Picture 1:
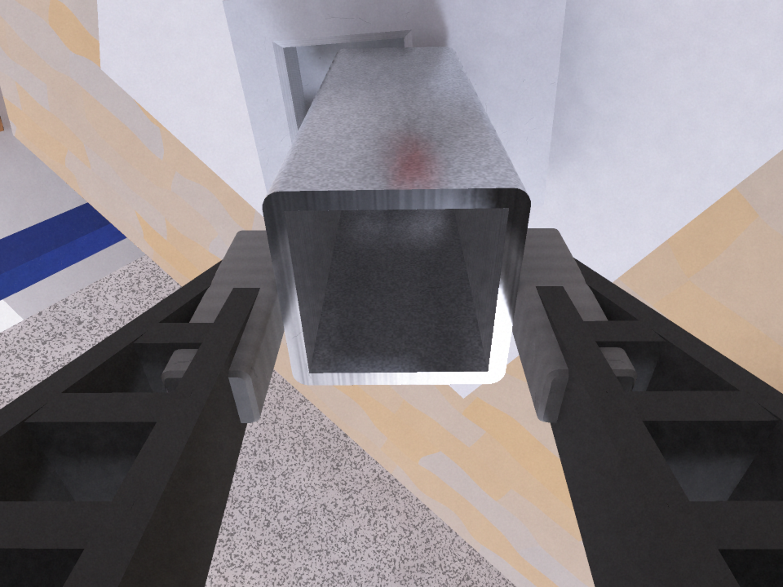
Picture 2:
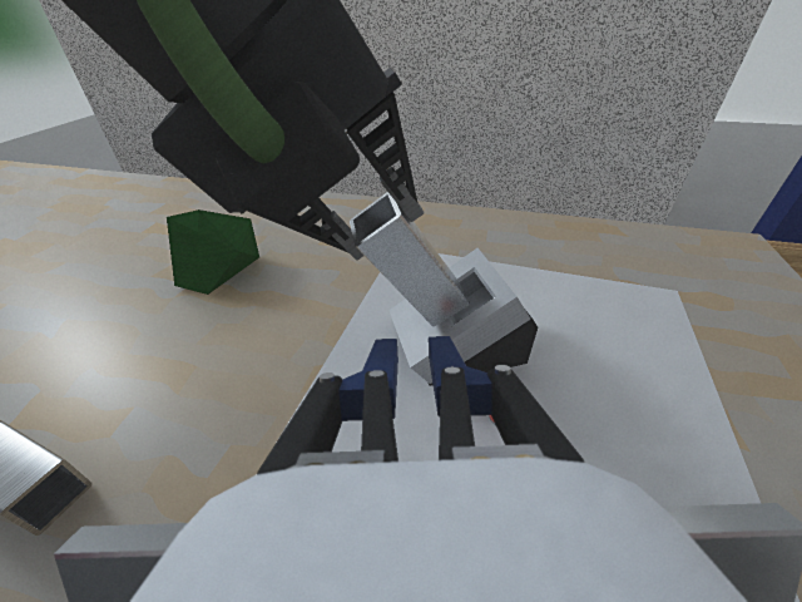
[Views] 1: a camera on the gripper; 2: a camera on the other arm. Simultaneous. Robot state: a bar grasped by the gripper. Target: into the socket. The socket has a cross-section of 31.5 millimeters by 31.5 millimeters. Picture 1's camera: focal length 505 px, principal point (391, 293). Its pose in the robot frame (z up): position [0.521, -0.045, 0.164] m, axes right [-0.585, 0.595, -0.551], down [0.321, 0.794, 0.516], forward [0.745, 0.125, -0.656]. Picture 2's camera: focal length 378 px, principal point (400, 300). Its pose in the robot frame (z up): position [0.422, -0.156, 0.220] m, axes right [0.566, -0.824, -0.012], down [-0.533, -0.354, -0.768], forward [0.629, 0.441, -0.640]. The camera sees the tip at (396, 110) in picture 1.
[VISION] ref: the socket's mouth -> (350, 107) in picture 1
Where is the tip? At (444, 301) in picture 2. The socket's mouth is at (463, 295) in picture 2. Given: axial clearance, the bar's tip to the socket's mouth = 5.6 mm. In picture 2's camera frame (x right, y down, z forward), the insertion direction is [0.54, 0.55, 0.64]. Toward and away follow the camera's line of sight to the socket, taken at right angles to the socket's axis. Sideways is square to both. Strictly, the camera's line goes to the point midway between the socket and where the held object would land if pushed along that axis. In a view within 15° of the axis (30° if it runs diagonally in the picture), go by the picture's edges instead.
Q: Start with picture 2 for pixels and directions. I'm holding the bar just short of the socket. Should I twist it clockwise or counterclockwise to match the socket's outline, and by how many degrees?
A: Counterclockwise, 3 degrees.

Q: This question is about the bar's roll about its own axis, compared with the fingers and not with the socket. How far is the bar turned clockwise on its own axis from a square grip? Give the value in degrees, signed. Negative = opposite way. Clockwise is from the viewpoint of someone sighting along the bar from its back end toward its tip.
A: 0

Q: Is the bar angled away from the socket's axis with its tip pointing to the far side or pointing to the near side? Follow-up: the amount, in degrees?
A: 0 degrees

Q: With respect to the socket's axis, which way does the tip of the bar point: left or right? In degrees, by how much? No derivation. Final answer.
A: 0 degrees

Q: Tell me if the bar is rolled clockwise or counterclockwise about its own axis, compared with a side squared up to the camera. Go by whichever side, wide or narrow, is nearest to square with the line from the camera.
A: Clockwise

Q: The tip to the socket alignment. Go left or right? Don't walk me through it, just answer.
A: Right

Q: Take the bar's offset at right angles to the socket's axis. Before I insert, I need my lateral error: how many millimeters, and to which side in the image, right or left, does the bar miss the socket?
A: 12.6 mm, left
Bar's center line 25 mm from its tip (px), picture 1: (396, 142)
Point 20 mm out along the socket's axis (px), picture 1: (343, 130)
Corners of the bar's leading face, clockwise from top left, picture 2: (421, 299), (455, 276), (470, 304), (432, 327)
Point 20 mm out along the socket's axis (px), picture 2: (450, 278)
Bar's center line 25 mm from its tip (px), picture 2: (426, 280)
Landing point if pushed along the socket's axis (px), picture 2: (448, 305)
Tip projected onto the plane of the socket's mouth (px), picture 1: (396, 104)

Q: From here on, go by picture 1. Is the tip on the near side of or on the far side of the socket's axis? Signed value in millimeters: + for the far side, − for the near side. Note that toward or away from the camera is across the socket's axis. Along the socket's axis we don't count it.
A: -2.8

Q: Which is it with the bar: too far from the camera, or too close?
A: Too close to the camera, 2.8 mm.
